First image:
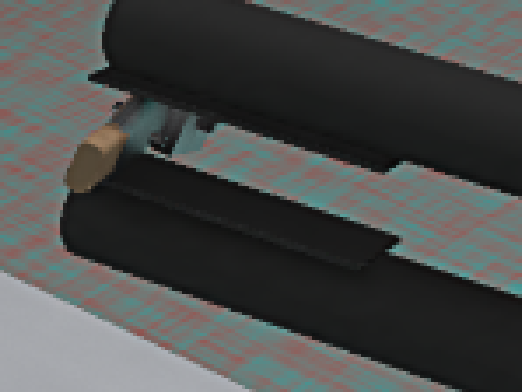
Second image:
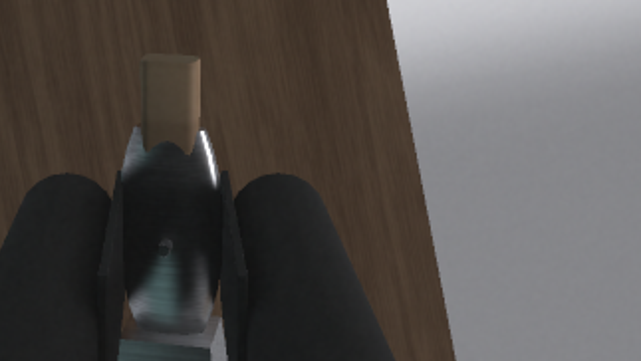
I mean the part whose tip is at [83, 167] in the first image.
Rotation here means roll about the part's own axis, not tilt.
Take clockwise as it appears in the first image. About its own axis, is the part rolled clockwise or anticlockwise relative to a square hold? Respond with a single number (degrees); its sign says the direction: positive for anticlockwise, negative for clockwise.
-11
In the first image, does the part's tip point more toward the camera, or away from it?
Toward
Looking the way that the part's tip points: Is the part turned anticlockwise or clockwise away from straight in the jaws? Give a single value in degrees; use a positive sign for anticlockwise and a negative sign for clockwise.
+11
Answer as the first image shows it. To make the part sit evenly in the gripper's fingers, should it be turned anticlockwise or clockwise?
Anticlockwise
